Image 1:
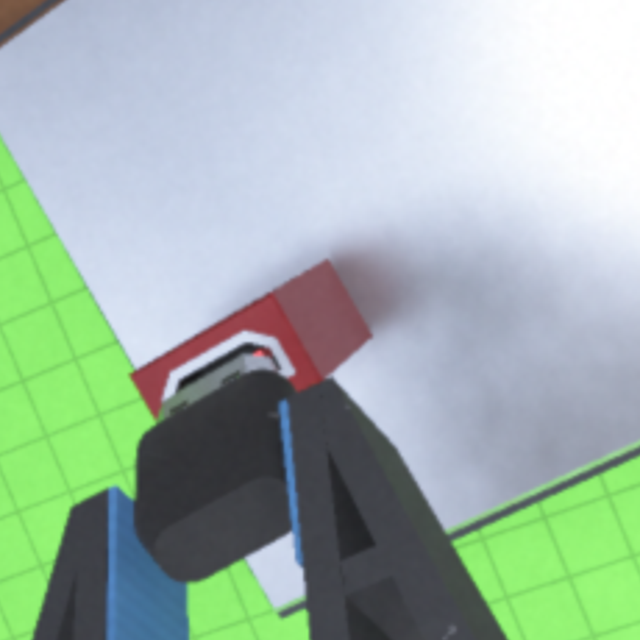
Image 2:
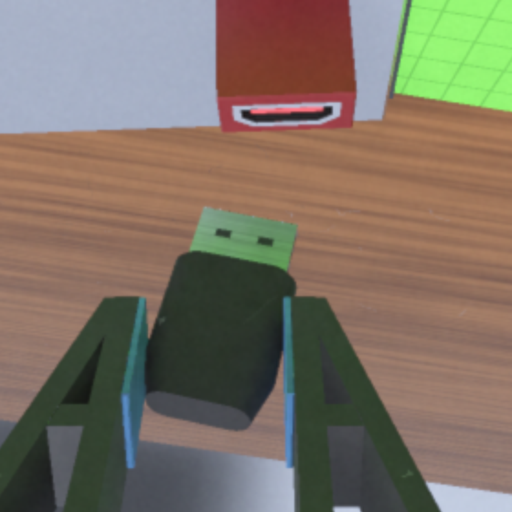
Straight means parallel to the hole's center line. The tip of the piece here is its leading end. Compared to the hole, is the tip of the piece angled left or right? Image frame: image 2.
Right.

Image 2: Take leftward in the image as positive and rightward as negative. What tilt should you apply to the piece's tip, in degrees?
13.3°

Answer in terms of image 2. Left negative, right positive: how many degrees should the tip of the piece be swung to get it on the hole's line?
-13.3°

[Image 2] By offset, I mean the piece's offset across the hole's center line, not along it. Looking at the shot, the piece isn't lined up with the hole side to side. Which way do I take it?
Right

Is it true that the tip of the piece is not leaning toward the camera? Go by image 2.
Yes
